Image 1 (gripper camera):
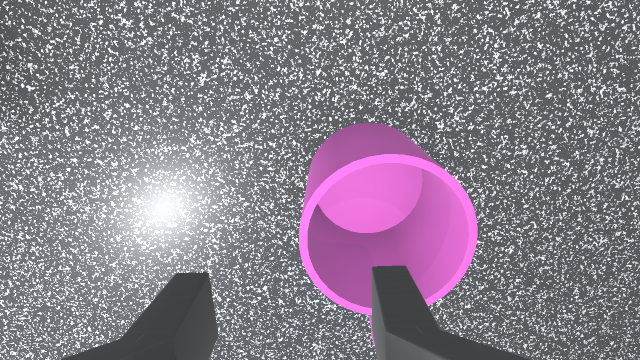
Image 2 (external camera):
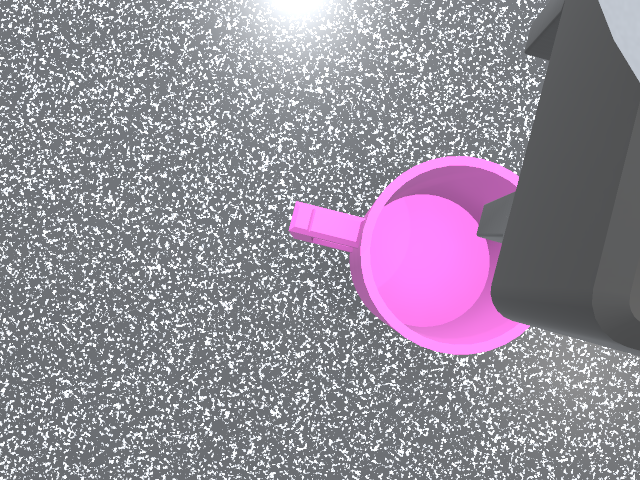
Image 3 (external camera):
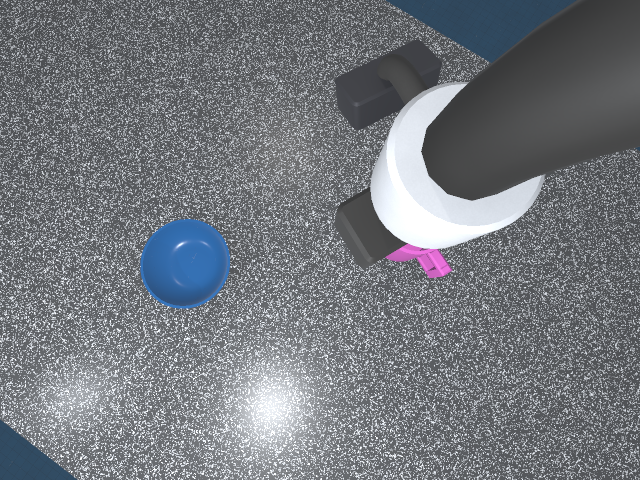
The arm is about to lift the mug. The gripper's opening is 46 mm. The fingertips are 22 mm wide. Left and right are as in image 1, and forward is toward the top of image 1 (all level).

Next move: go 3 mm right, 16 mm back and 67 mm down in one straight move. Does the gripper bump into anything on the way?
No
